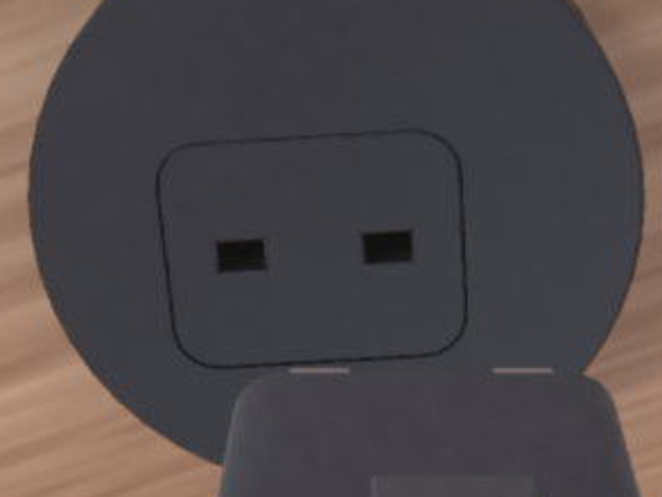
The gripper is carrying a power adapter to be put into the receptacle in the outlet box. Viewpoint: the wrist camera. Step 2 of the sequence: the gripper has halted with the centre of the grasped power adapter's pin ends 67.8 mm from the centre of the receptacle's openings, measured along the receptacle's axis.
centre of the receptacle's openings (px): [314, 253]
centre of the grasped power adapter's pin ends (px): [420, 383]
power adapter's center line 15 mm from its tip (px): [423, 448]
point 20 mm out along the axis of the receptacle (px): [310, 303]
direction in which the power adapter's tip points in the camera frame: [0.00, -0.42, 0.91]
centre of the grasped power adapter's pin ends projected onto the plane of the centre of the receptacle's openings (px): [406, 190]
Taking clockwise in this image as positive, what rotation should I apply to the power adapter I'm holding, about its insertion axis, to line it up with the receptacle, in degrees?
-3°
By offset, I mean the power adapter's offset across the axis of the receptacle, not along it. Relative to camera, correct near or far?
Far
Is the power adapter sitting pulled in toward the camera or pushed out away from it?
Pulled in toward the camera, 10 mm.
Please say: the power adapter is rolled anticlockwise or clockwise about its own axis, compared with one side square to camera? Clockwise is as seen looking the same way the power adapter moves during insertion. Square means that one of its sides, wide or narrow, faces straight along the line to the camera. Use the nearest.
clockwise
